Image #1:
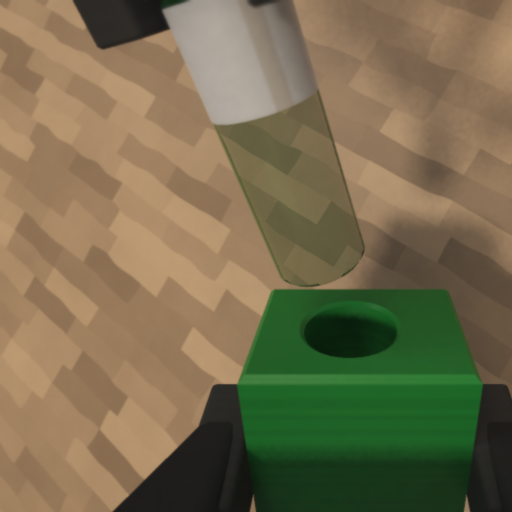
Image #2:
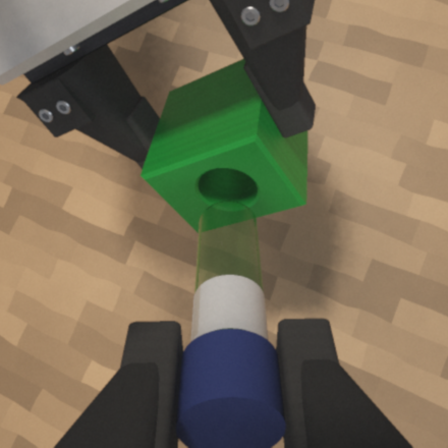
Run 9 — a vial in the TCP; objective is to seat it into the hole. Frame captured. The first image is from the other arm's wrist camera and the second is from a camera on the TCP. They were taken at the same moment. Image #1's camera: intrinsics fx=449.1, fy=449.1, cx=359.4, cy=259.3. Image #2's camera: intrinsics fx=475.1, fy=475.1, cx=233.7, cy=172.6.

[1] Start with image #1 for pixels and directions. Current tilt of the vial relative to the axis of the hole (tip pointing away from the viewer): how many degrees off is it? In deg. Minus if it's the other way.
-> 8
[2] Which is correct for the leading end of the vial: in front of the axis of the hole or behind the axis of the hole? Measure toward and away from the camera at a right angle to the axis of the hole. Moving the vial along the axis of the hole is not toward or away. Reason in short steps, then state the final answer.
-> Image #1: tip at x=322, y=261, hole at x=350, y=326
Image #2: tip at x=228, y=222, hole at x=227, y=190
Let g be the gap along the axis, d the offset away from image #1's camera, and s the offset to the right in image #1
s ≈ -5.1 mm
In image #1 it looks 11.8 mm out along the axis: 0.83 g + 0.55 d + 0.02 s = 11.8
In image #2 it looks 1.8 mm across the axis (right is positive): 0.66 d - 0.75 s = 1.8
Solving: g = 16.4 mm, d = -3.1 mm
Answer: In front
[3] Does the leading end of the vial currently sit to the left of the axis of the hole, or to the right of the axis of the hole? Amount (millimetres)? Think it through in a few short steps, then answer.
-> Tip at x=322, y=261, hole at x=350, y=326
Gap along the axis ≈ 16.3 mm
Pushed straight in, it lands at x=325, y=336
Its miss has a component of 25.2 px to the left
Scale that way ≈ 4.99 px/mm
Offset = 25.2 / 4.99 = 5.1 mm
Answer: Left, 5.1 mm
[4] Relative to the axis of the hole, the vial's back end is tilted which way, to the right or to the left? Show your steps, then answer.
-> Tip at x=322, y=261
30 mm back along its center line: x=262, y=96
If it were straight, that would be at x=315, y=84
The difference has a component of 51.5 px to the left
At about 6.74 px/mm, that's 51.5 / 6.74 = 7.6 mm
Its back end leans asin(7.6 / 30) = 15° that way, so its tip points to the right
Answer: Left
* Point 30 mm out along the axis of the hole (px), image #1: x=349, y=182
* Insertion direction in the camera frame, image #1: [0.00, 0.90, 0.43]
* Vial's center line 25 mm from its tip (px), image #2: x=229, y=287
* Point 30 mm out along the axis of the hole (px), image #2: x=212, y=273
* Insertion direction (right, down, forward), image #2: [0.12, -0.73, 0.67]
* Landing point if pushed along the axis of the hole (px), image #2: x=235, y=179
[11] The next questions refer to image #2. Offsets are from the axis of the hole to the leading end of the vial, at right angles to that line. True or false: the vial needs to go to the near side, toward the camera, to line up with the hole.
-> False
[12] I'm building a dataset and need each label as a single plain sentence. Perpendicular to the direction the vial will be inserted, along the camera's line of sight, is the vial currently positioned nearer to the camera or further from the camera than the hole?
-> It is positioned nearer to the camera.
